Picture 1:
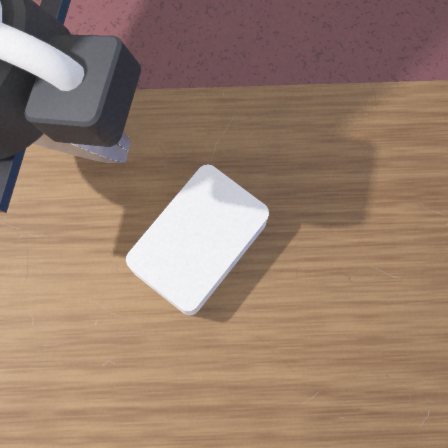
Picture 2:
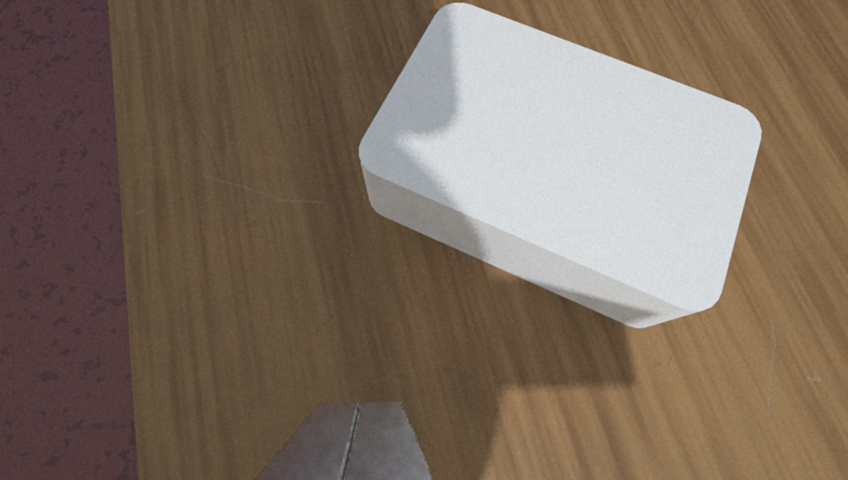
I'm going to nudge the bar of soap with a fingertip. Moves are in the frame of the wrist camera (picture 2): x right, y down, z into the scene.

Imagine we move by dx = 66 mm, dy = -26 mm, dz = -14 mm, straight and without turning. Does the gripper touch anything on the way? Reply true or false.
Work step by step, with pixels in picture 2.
Path of the gripper's tip: (361, 431) to (771, 302)
Height above the table: 16 mm to 38 mm
Nothing is in the way.
Answer: false

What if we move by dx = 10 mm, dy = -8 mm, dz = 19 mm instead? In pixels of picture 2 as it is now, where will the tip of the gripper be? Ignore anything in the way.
(418, 359)

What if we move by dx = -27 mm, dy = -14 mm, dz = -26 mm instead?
(128, 409)
